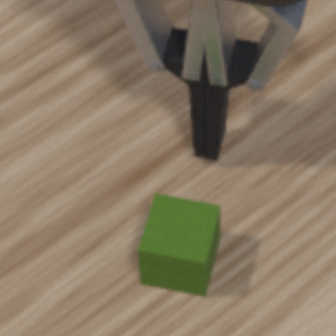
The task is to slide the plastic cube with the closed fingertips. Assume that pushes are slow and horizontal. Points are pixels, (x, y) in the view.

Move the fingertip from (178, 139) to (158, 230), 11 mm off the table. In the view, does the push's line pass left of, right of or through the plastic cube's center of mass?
Left of it

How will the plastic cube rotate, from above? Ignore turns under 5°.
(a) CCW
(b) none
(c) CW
a
